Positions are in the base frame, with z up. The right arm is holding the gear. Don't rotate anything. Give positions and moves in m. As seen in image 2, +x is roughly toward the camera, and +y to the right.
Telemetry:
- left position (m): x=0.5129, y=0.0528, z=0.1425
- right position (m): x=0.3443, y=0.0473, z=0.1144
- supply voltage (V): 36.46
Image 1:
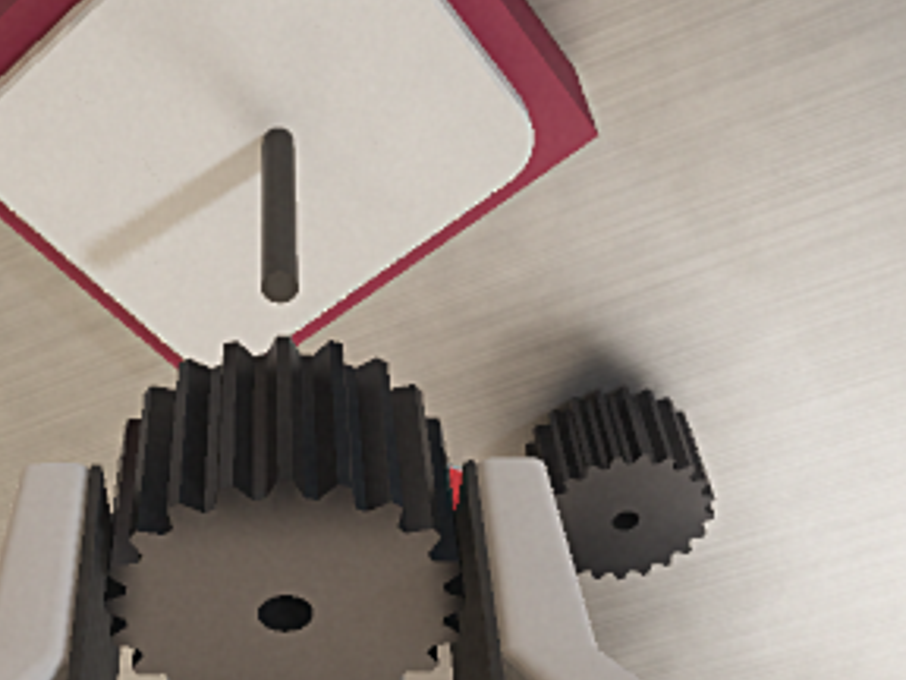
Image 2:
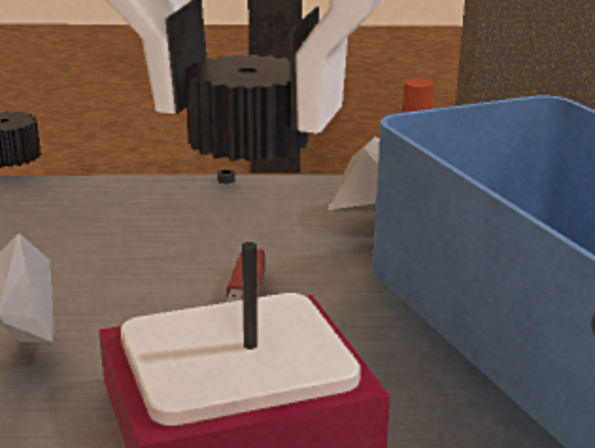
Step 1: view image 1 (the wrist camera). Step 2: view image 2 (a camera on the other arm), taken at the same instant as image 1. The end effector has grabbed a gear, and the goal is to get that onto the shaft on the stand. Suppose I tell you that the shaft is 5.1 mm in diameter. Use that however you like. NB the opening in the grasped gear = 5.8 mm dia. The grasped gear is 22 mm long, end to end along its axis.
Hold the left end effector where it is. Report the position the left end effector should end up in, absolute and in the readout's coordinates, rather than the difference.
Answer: x=0.5129, y=0.0528, z=0.1425
